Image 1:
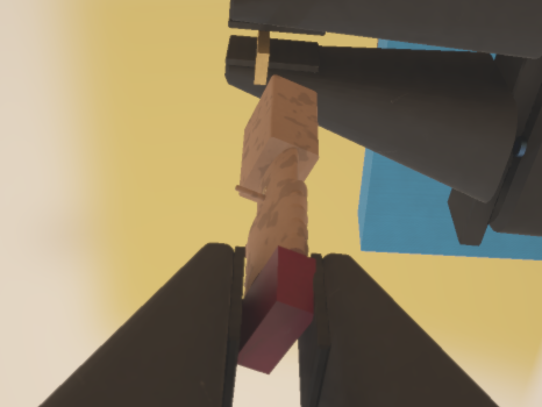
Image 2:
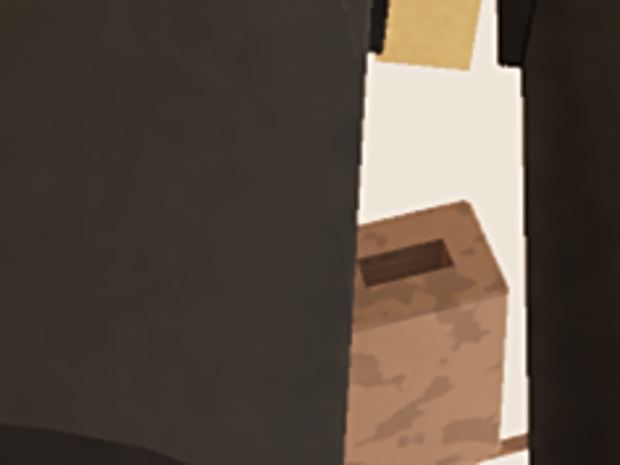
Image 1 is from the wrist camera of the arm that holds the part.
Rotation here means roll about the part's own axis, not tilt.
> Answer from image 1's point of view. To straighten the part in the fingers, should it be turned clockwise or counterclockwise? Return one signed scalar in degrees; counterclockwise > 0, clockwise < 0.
19
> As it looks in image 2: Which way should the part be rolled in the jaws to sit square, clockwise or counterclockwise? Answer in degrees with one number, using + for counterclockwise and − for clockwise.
-19
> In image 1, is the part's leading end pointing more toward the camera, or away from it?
Away
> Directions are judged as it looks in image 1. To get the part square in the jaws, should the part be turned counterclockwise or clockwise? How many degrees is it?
19 deg counterclockwise
